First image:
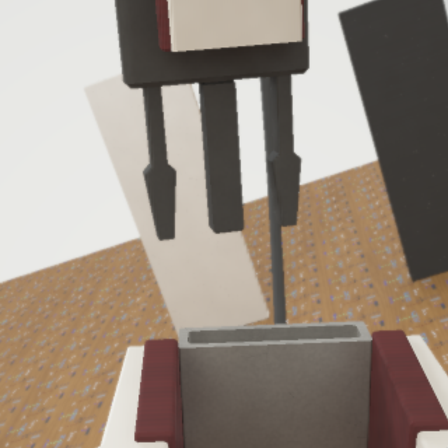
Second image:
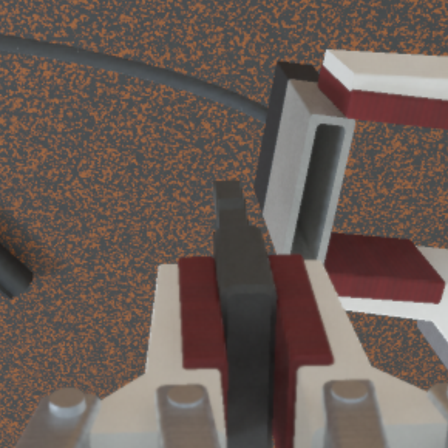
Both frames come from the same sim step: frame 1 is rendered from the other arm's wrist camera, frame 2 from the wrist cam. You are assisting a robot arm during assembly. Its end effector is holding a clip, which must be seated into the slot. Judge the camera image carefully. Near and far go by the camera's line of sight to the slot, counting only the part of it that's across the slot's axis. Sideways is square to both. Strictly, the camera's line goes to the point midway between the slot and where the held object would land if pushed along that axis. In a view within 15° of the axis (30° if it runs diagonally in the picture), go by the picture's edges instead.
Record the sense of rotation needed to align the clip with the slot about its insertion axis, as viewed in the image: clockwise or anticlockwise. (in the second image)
clockwise

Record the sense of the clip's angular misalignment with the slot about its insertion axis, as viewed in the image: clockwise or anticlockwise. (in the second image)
anticlockwise

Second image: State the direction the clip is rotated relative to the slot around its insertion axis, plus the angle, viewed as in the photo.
counterclockwise, 9°

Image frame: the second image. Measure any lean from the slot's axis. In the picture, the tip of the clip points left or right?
right

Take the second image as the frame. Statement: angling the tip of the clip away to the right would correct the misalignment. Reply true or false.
false

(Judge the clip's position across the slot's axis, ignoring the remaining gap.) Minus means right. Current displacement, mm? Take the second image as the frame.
21.7 mm

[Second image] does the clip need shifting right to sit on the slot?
yes
